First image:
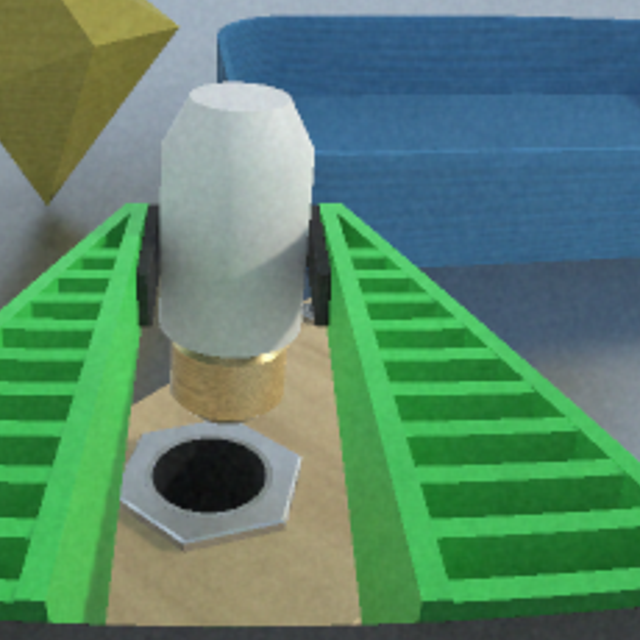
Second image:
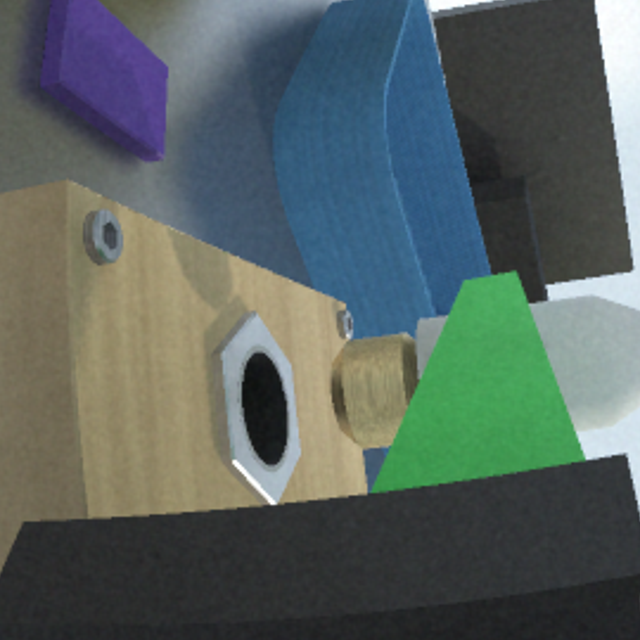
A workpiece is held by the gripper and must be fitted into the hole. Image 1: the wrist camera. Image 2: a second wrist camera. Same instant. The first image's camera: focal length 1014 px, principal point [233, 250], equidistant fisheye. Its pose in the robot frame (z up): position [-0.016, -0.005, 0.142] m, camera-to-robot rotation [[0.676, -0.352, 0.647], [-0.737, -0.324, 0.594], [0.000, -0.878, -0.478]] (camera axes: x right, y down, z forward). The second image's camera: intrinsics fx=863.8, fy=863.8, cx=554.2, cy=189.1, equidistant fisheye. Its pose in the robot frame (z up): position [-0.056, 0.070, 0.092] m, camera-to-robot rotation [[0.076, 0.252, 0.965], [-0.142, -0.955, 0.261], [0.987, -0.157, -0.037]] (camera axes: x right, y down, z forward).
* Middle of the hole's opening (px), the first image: [209, 474]
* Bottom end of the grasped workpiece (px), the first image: [226, 402]
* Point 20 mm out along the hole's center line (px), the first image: [207, 367]
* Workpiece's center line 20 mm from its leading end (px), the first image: [231, 283]
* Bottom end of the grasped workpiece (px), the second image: [341, 396]
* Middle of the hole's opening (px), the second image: [265, 408]
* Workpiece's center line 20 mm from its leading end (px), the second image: [468, 380]
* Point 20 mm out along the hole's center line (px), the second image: [391, 395]
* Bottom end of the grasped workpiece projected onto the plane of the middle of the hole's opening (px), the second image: [277, 403]
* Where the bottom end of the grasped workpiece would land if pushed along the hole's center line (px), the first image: [226, 456]

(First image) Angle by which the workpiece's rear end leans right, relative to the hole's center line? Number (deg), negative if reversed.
2

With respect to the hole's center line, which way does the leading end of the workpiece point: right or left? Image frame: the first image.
Left

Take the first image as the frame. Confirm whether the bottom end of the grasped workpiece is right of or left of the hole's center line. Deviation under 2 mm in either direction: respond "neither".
Right

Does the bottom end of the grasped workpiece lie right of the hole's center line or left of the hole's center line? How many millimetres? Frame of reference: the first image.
2.7 mm right

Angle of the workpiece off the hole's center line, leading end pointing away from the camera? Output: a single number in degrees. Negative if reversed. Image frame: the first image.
-3

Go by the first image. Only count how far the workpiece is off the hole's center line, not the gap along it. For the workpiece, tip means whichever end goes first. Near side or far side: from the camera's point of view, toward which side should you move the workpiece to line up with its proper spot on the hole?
Near side

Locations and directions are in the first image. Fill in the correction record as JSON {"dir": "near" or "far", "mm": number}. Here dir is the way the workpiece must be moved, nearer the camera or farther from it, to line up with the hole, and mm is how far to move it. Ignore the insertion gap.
{"dir": "near", "mm": 4.2}
